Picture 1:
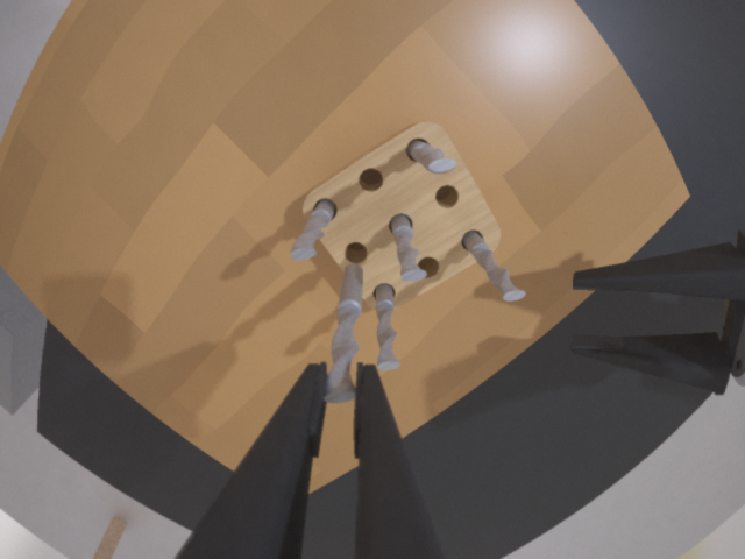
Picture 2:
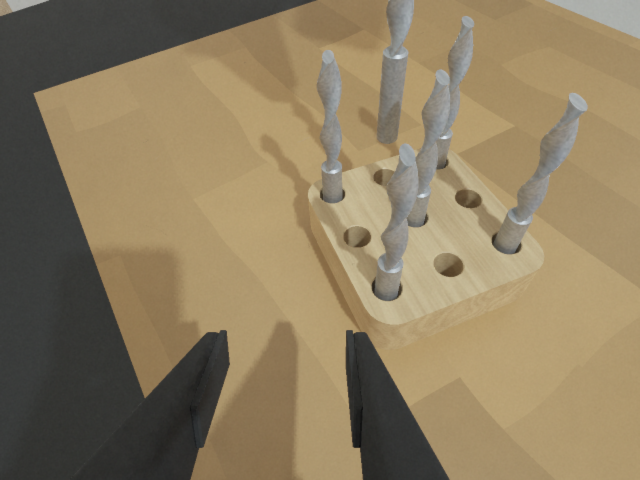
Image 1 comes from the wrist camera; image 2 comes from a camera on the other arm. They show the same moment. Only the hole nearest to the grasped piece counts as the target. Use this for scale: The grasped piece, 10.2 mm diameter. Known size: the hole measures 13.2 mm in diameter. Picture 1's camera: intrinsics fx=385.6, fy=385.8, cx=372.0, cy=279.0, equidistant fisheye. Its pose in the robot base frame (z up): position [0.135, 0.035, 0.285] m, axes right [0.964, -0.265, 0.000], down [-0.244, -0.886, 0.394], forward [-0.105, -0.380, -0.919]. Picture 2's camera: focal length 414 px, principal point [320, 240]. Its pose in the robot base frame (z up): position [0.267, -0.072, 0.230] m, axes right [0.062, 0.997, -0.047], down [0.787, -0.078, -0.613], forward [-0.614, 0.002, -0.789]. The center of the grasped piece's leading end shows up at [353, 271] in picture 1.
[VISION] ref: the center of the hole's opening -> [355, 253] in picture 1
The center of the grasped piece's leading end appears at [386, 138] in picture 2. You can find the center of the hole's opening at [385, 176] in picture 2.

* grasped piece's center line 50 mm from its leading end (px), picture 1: [348, 318]
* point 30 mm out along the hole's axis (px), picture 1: [353, 272]
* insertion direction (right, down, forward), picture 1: [0.00, -0.39, 0.92]
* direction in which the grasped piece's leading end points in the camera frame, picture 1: [0.00, -0.39, 0.92]
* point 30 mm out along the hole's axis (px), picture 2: [390, 130]
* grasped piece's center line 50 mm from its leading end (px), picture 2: [397, 36]
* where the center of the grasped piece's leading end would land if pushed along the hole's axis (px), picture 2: [383, 176]
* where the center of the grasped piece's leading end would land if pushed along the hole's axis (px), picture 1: [355, 255]
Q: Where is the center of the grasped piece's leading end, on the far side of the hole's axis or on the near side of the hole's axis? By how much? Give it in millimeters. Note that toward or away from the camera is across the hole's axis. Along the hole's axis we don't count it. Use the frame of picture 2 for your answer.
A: far side, 0.1 mm
